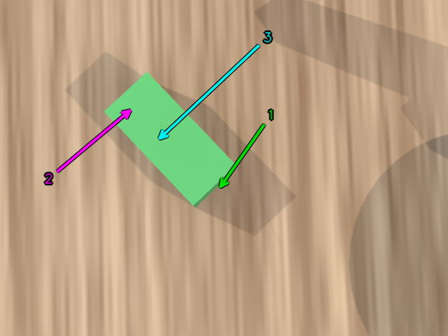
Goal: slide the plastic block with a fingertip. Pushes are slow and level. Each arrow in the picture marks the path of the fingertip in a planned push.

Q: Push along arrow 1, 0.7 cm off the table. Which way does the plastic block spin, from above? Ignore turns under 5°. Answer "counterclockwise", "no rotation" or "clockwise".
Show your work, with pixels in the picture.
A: The push goes from (263, 125) to (220, 186).
In the picture, it goes mostly down.
The center of mass is at (171, 141).
The push's line passes right of the center of mass.
Pushing down, right of the center of mass, turns it clockwise.
Answer: clockwise
